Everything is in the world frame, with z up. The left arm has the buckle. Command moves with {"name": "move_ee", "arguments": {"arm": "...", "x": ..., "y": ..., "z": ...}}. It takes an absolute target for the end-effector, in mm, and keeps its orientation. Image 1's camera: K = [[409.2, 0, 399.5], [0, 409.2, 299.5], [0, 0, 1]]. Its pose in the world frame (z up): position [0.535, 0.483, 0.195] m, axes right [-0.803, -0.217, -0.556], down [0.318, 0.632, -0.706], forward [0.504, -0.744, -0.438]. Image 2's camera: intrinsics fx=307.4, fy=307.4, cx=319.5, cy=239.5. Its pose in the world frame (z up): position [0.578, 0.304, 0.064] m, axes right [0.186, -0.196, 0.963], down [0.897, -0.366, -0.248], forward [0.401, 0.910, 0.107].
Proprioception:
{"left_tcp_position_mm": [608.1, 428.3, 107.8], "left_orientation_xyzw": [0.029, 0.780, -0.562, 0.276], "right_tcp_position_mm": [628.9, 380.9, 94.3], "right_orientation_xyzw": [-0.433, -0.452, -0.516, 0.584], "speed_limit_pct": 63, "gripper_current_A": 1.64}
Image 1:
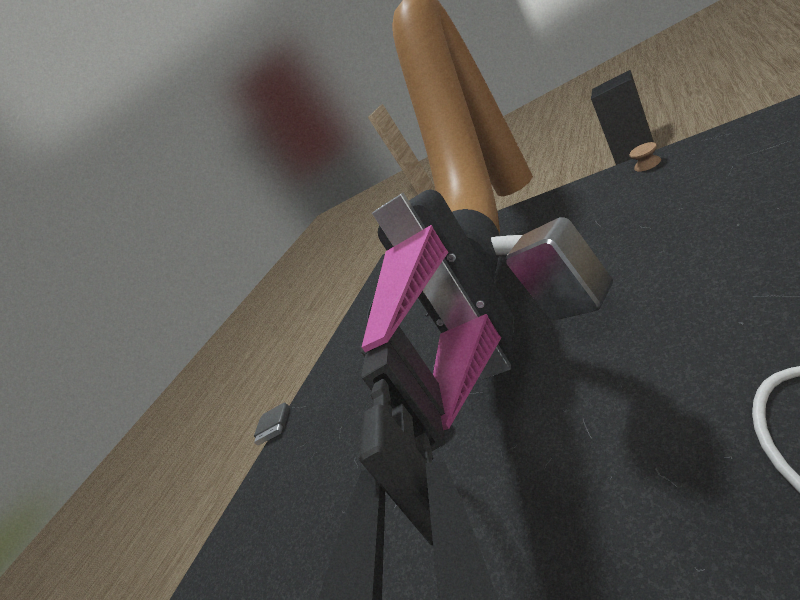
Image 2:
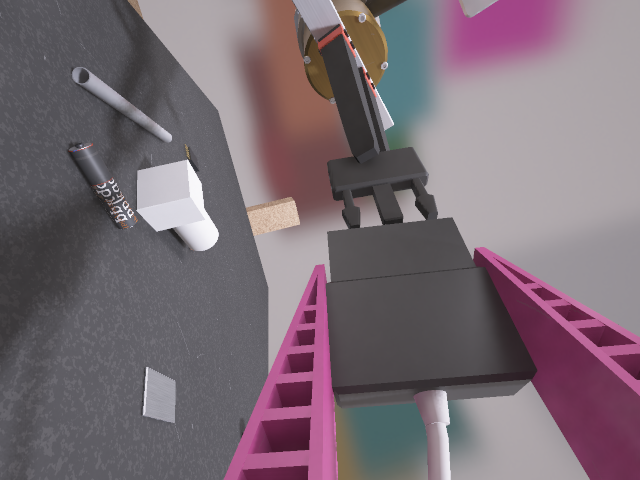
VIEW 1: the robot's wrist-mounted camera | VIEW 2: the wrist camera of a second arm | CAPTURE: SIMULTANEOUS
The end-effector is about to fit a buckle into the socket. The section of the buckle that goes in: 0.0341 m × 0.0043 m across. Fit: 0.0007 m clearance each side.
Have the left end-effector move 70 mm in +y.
{"name": "move_ee", "arguments": {"arm": "left", "x": 608.1, "y": 498.3, "z": 107.8}}
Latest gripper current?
1.64 A
